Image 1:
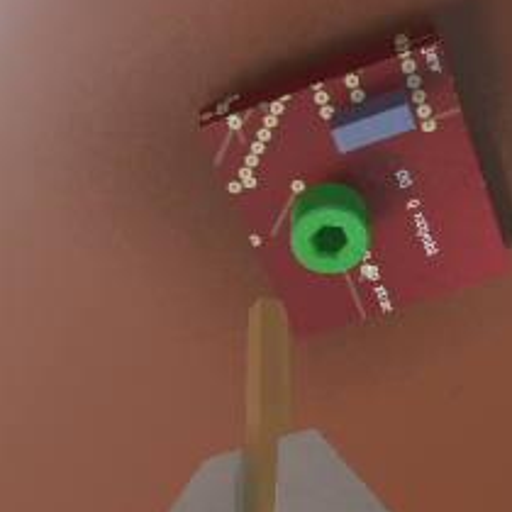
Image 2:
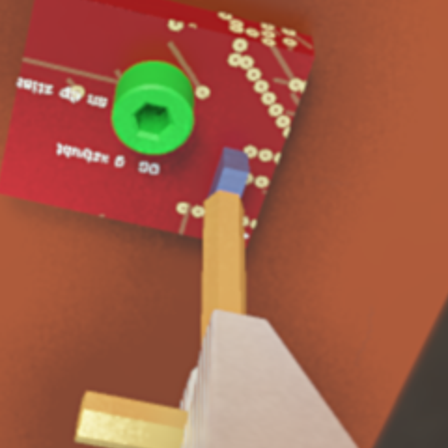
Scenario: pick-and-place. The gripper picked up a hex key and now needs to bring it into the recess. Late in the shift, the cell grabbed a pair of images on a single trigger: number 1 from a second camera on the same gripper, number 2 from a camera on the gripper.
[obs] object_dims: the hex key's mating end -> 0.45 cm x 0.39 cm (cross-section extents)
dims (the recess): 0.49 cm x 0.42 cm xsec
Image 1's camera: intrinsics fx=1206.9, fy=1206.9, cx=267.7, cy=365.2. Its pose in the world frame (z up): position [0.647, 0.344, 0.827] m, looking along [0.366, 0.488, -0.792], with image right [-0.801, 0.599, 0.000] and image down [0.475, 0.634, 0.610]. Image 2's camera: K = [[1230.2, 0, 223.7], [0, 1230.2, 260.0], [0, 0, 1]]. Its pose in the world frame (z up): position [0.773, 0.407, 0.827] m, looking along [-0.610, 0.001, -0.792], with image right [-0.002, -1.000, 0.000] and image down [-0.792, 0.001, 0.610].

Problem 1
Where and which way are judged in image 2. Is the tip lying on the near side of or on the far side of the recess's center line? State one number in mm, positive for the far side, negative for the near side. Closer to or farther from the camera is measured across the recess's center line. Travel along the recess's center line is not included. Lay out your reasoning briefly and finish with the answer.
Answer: Image 2: tip at x=224, y=204, recess at x=152, y=121
Image 1: tip at x=268, y=311, recess at x=330, y=241
Let g be the gap along the axis, d the offset away from image 2's camera, and s the offset to the right in image 2
s ≈ 9.0 mm
In image 2 it looks 8.4 mm out along the axis: 0.52 g + 0.85 d - 0.05 s = 8.4
In image 1 it looks 7.3 mm out along the axis: 0.53 g - 0.4 d - 0.75 s = 7.3
Solving: g = 23.5 mm, d = -4.0 mm
Answer: -4.0
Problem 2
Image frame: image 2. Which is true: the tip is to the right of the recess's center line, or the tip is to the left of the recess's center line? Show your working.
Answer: Tip at x=224, y=204, recess at x=152, y=121
Gap along the axis ≈ 23.5 mm
Pushed straight in, it lands at x=224, y=98
Its miss has a component of 70.4 px right
Scale that way ≈ 7.84 px/mm
Offset = 70.4 / 7.84 = 9.0 mm
Answer: right
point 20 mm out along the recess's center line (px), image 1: x=337, y=330
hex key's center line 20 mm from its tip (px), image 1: x=268, y=425
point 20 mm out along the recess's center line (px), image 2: x=144, y=211
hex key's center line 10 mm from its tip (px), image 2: x=224, y=259
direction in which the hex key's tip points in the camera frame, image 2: [0.00, -0.61, 0.79]
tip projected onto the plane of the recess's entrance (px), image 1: x=268, y=206
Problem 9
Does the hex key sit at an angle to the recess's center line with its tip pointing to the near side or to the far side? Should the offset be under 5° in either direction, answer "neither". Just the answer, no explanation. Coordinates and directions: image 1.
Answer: neither
